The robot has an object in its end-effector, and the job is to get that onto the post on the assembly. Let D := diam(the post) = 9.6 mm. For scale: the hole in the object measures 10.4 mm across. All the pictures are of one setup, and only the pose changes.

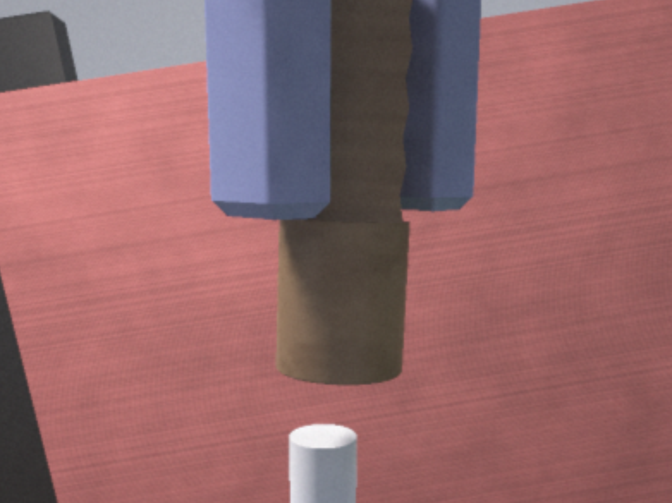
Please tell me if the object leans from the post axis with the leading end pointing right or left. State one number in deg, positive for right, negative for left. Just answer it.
-2

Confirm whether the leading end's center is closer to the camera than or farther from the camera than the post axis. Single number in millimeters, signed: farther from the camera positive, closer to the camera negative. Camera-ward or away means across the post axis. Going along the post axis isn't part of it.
-3

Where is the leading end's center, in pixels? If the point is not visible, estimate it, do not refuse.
[339, 369]

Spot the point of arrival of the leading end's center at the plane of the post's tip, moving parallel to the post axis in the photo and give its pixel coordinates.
[338, 444]

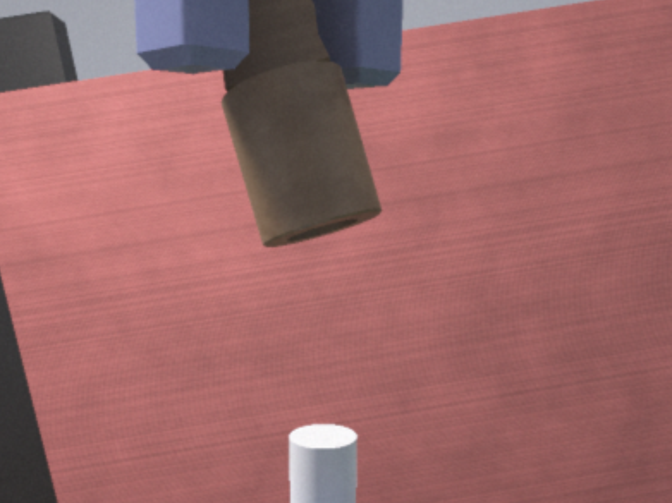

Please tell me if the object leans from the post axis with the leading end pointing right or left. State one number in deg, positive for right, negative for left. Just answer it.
16

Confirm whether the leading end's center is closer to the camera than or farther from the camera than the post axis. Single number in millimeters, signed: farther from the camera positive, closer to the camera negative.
2

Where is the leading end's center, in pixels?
[323, 230]

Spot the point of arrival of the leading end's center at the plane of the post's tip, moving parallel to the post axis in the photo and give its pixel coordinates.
[323, 430]

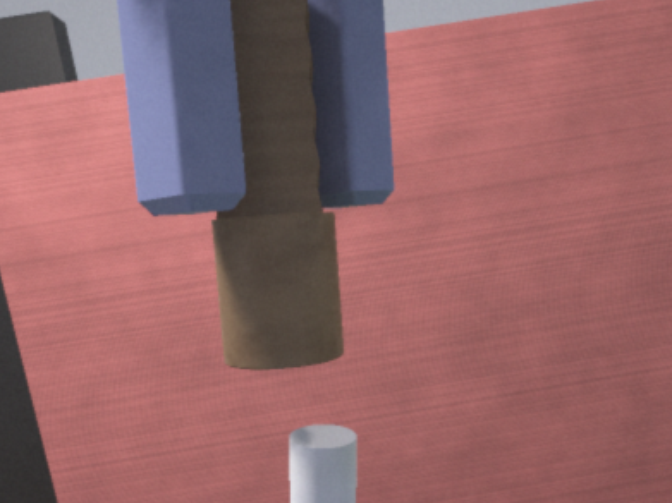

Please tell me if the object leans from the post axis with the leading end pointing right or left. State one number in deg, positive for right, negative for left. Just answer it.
4

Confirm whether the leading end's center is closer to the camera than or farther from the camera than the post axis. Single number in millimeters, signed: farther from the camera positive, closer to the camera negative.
3

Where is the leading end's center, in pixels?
[284, 358]

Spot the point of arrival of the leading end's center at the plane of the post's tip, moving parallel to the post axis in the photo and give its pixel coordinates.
[285, 429]

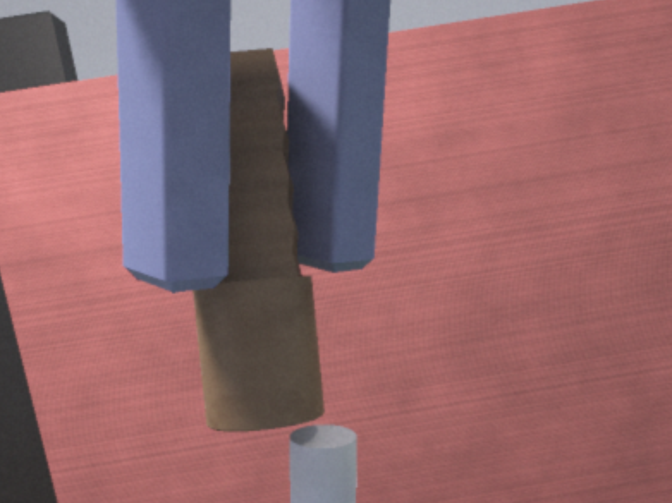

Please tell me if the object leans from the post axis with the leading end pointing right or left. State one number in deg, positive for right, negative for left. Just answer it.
5

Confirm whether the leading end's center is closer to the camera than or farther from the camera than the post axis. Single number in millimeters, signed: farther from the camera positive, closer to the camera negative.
3

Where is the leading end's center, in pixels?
[266, 419]

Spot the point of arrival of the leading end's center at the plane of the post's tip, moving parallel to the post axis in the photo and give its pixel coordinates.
[266, 430]

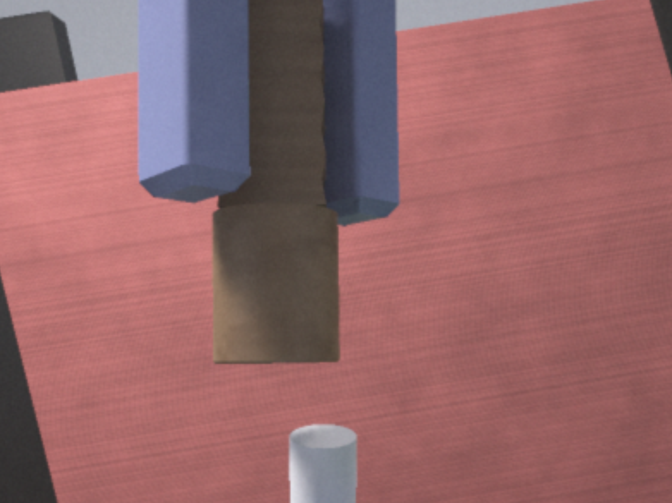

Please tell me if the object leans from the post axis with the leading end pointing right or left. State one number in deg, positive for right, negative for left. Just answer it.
0

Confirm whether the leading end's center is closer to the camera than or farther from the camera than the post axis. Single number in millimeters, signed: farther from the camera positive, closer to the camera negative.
-3

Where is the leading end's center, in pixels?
[277, 362]

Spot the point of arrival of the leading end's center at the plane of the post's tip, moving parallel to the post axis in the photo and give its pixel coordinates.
[278, 443]

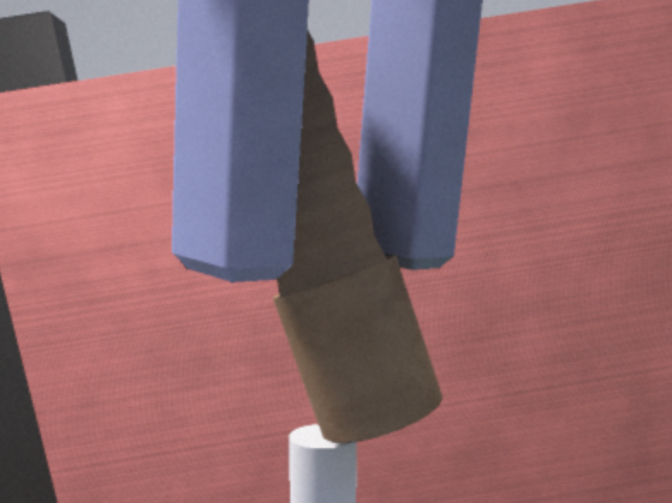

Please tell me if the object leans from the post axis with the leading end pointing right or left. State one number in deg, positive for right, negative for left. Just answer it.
19

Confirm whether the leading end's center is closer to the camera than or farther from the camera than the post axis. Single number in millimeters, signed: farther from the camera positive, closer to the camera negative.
-5

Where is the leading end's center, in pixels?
[382, 416]

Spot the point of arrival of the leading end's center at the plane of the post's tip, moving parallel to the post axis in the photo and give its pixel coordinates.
[382, 449]

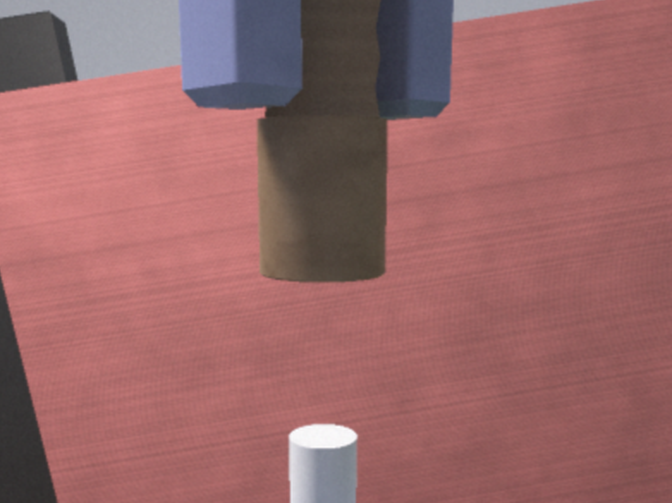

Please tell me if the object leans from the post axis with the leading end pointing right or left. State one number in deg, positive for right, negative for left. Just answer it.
0

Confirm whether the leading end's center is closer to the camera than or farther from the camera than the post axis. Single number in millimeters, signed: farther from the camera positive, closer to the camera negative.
0

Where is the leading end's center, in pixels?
[322, 273]

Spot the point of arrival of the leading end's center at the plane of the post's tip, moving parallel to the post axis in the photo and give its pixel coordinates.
[323, 435]

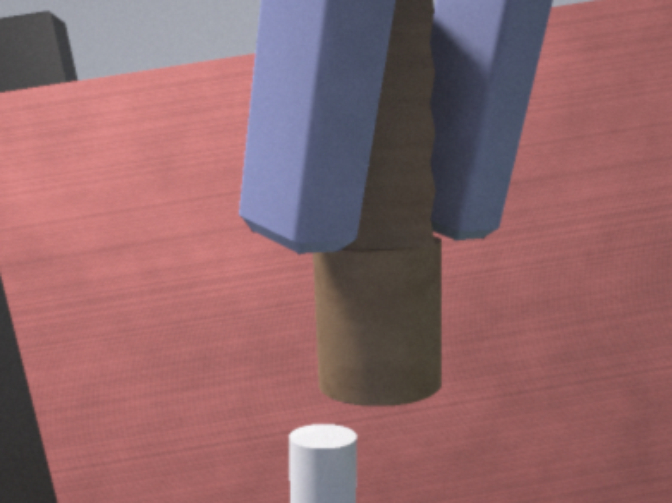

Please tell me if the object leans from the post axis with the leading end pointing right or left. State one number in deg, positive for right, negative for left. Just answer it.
2

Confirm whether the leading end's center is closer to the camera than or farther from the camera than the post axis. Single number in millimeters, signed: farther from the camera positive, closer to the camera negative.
-1

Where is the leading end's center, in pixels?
[380, 385]

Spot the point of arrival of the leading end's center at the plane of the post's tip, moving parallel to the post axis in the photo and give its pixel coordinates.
[379, 438]
